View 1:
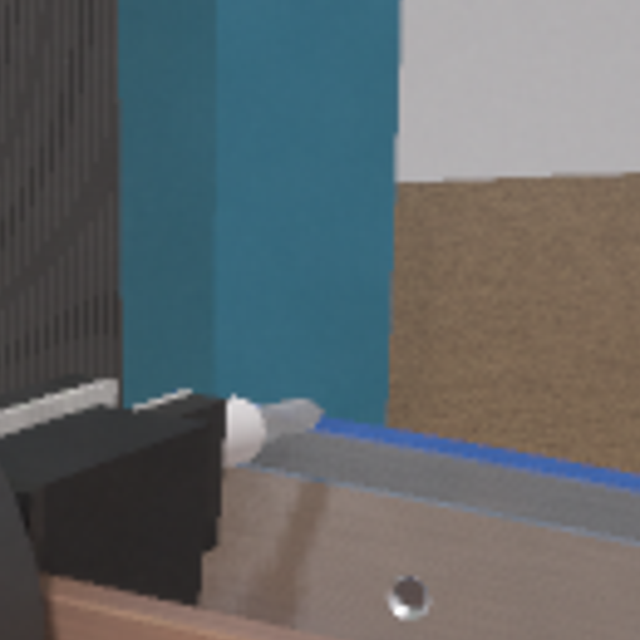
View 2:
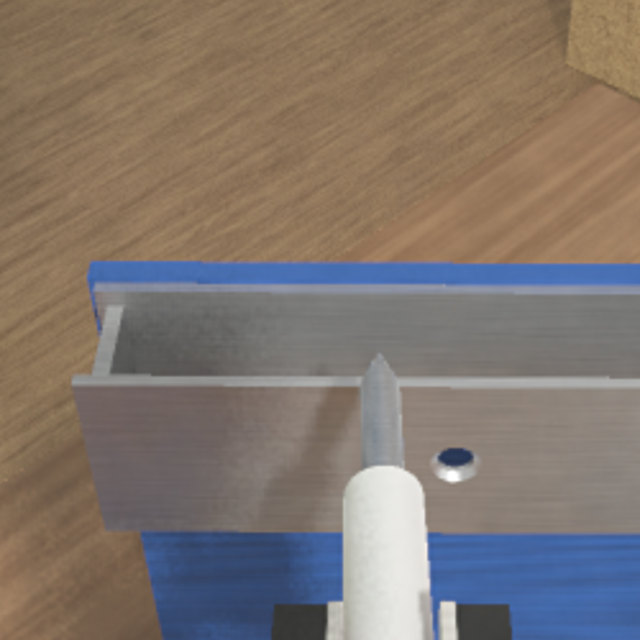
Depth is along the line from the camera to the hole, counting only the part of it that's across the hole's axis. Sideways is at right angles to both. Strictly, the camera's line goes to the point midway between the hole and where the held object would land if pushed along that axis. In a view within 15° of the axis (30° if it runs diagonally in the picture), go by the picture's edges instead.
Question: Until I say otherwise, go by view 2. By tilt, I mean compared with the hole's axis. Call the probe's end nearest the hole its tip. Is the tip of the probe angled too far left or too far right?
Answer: Too far left
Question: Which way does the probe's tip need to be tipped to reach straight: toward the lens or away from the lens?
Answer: Toward the lens, by 13°.
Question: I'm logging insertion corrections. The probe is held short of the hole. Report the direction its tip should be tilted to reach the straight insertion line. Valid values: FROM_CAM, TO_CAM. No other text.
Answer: TO_CAM
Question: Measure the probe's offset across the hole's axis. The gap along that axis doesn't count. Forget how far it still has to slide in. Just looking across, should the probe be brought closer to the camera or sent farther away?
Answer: farther away
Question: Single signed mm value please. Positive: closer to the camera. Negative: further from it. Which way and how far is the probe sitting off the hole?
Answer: 38.7
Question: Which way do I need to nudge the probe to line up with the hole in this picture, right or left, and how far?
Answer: Right, 12.5 mm
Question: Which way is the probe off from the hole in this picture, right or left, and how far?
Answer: Left, 12.5 mm
